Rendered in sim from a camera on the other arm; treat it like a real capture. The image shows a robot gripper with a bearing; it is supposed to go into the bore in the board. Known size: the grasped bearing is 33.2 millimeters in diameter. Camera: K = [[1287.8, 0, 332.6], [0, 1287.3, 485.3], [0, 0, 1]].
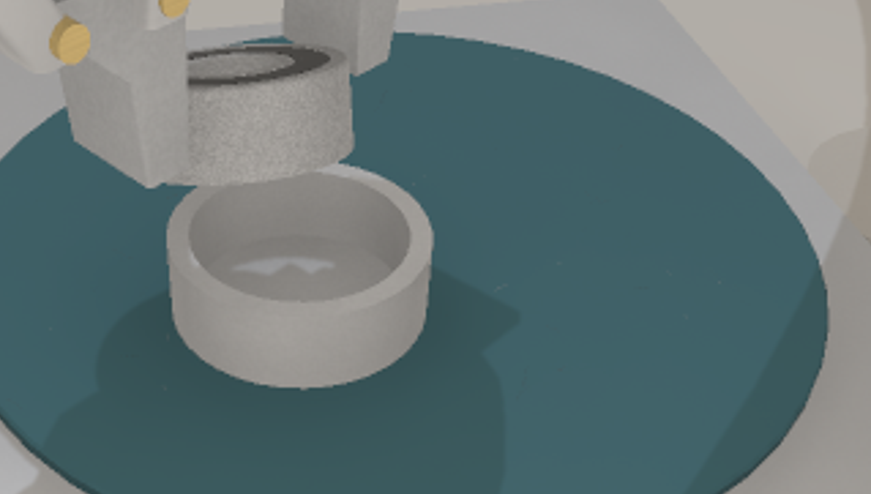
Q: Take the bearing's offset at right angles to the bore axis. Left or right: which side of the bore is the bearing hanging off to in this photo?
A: left

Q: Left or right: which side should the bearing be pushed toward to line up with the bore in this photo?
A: right

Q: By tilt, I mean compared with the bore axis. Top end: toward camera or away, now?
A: away

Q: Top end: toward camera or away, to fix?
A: toward

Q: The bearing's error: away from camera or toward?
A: Away from the camera.

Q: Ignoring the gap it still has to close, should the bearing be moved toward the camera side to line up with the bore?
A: Yes

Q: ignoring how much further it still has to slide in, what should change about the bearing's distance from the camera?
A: make it closer

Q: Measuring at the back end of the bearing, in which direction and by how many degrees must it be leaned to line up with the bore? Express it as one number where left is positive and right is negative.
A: -4.5°
